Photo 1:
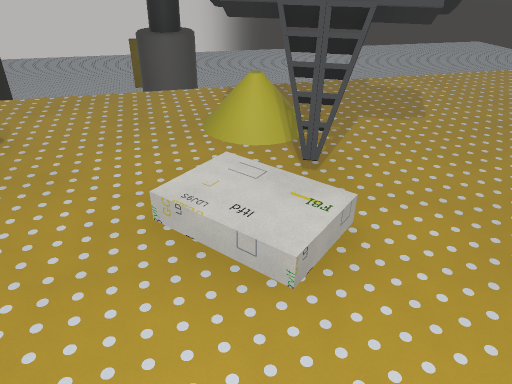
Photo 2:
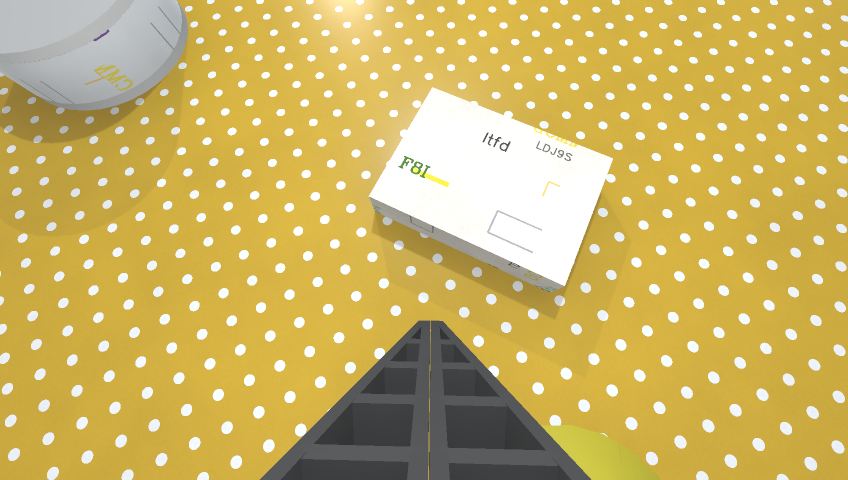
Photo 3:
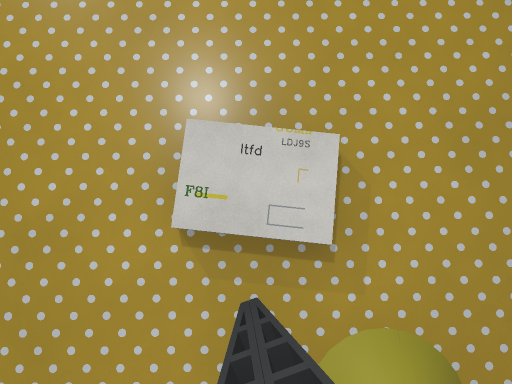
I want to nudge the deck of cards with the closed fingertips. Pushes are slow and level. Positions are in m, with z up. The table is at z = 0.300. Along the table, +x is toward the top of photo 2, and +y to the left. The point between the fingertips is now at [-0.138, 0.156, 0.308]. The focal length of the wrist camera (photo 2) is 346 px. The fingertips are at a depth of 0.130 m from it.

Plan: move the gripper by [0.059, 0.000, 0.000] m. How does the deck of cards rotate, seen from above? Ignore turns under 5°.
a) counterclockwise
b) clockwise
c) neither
b

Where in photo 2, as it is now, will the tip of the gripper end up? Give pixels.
[429, 188]

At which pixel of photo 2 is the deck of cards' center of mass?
[488, 186]
